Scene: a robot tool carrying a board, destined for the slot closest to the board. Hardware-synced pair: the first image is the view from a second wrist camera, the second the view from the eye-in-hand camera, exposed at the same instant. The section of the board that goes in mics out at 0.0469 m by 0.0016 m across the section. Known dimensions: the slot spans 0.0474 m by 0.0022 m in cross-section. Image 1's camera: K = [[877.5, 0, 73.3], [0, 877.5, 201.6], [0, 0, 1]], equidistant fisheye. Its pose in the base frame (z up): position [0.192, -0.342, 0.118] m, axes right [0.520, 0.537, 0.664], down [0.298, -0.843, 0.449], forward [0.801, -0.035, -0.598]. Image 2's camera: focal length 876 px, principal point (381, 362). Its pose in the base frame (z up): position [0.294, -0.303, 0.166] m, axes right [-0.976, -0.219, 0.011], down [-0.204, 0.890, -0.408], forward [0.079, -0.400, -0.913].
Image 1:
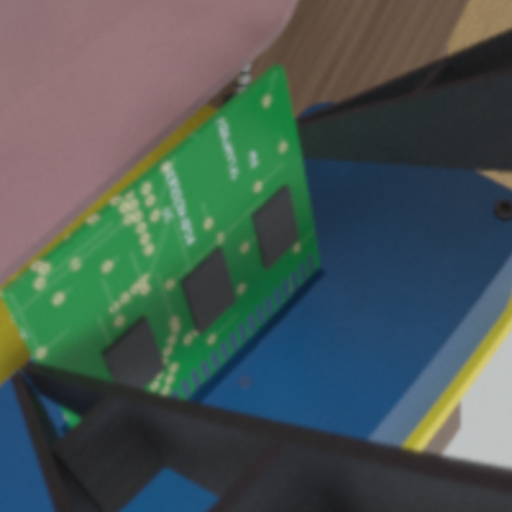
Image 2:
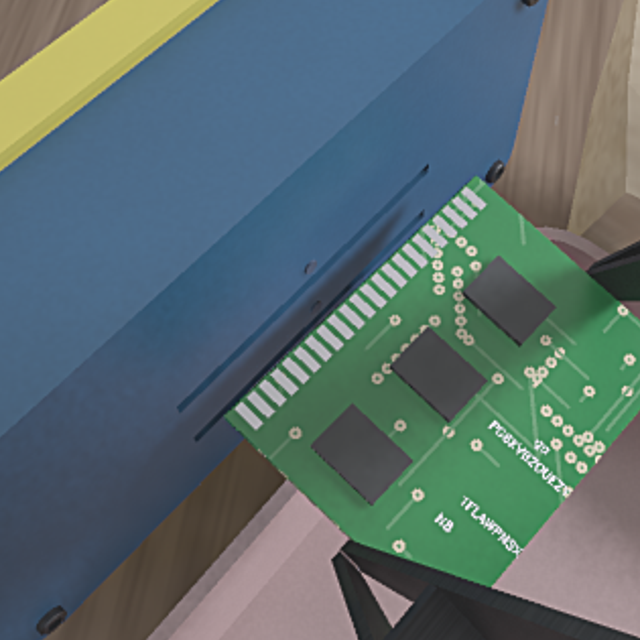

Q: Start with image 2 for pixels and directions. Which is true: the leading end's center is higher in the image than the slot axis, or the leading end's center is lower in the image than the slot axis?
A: higher

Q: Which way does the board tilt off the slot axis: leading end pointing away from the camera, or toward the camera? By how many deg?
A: toward, 9°
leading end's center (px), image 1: (216, 364)
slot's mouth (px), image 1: (225, 368)
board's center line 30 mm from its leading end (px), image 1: (168, 210)
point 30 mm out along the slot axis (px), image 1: (209, 244)
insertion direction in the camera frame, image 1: [0.20, 0.66, 0.72]
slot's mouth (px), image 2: (311, 281)
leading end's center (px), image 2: (357, 289)
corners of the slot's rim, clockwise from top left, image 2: (176, 407), (428, 163), (427, 172), (180, 413)
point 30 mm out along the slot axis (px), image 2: (494, 424)
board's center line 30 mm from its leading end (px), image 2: (532, 450)
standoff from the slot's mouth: 5.6 mm
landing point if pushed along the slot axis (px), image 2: (324, 264)
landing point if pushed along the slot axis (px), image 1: (219, 383)

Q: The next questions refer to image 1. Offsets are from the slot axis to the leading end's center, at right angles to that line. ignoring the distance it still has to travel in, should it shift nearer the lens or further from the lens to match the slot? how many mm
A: further from the lens, 2.5 mm

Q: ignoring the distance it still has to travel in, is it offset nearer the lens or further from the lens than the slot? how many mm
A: nearer the lens, 2.5 mm
